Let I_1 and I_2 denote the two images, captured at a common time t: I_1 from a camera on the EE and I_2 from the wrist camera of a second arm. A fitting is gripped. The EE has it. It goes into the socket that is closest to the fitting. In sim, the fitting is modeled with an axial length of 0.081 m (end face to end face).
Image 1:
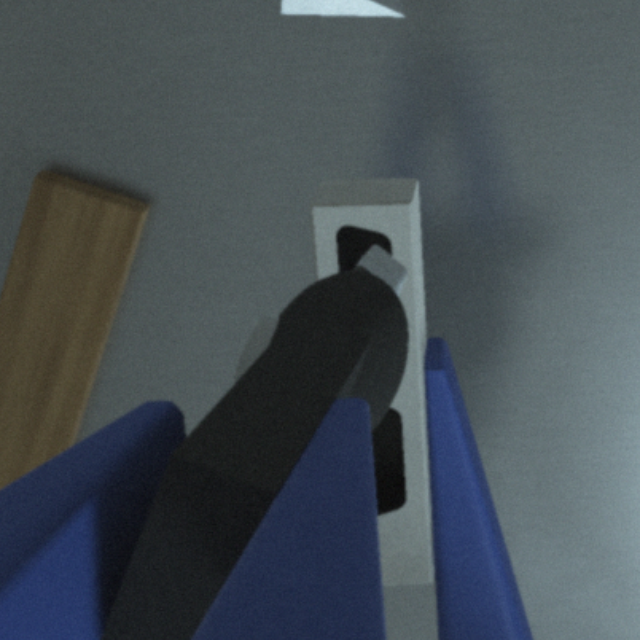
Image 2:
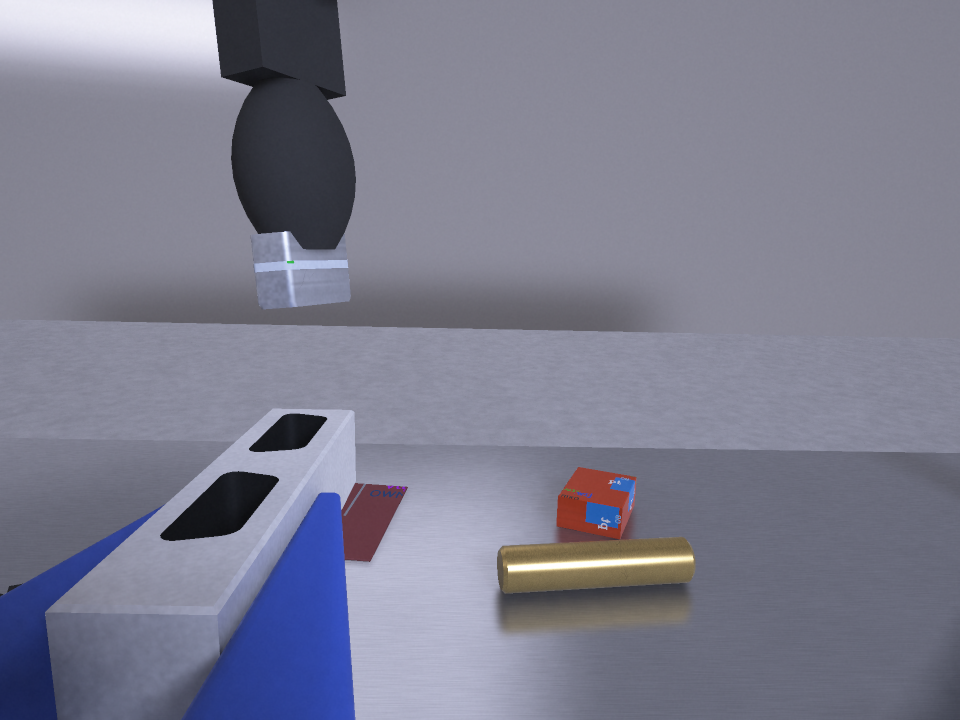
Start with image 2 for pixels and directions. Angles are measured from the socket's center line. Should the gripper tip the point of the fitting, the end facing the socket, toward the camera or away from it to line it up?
Away from it
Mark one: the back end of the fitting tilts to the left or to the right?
left
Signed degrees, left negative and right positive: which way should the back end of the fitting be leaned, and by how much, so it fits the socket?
+4°
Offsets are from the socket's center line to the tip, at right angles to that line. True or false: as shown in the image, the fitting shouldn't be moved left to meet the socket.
False
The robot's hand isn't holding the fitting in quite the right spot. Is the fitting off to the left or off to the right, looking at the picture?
It's off to the right.
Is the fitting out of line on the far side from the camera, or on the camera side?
On the far side from the camera, 3.9 mm.
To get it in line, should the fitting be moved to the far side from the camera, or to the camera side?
To the camera side, 3.9 mm.
